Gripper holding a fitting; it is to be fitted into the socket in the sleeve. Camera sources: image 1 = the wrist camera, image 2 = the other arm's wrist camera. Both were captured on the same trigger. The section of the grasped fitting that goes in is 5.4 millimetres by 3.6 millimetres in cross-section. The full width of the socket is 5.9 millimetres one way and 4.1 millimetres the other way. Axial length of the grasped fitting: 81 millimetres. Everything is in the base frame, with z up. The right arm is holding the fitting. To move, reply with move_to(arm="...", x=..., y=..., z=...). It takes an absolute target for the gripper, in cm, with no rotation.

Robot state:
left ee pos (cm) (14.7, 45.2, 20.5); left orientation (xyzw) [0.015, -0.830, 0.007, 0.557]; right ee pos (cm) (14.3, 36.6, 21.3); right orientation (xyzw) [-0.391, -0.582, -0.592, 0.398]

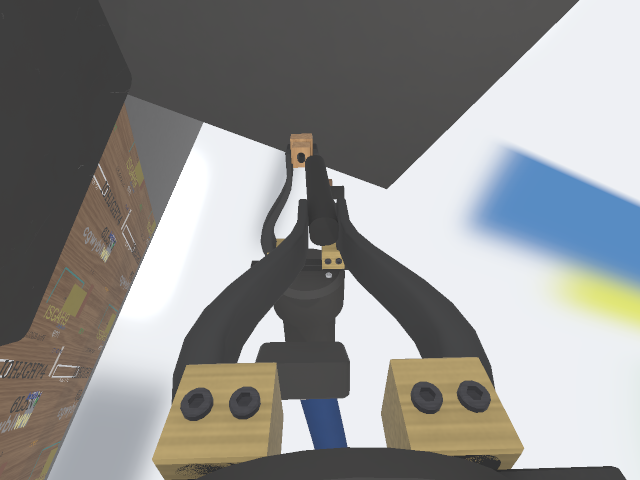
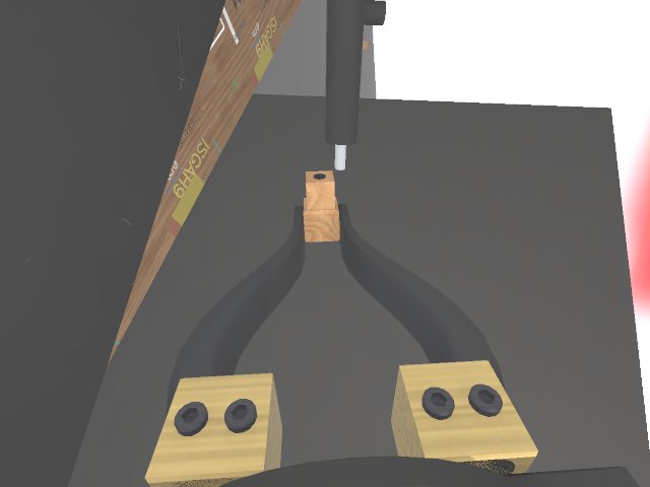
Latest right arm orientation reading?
[-0.391, -0.582, -0.592, 0.398]
